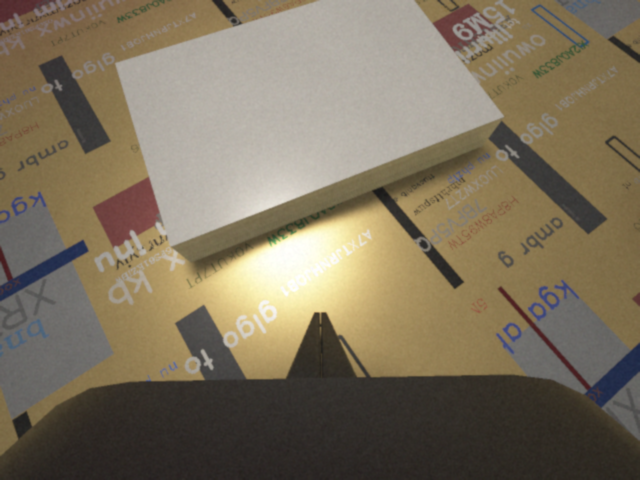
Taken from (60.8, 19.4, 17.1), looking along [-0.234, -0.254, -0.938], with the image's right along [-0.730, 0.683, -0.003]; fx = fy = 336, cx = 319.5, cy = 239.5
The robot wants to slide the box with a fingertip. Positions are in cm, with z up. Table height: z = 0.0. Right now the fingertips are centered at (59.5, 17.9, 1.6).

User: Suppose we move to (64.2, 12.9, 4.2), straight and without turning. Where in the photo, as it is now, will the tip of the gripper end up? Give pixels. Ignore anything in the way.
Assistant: (141, 296)

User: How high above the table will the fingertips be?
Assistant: 4.2 cm

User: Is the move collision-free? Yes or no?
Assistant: Yes
